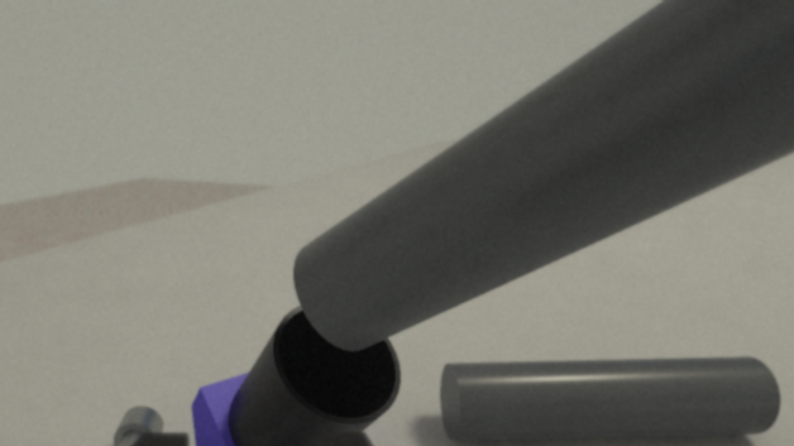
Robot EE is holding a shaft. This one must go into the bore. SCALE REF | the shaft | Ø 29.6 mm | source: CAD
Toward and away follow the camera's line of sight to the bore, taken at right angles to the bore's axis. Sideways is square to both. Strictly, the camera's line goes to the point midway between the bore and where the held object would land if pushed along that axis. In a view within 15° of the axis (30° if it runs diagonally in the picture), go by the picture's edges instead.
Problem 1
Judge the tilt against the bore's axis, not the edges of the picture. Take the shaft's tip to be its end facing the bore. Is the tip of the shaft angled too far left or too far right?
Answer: Too far left
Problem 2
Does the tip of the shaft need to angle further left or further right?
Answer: Further right
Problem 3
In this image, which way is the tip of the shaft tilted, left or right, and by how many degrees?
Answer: Left, 19 degrees
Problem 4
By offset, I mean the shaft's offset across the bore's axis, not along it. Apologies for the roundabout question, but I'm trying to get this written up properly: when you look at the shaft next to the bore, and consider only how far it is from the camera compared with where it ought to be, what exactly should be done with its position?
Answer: Move it closer to the camera
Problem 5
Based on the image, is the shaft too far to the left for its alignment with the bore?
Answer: Yes
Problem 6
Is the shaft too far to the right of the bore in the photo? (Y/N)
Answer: N
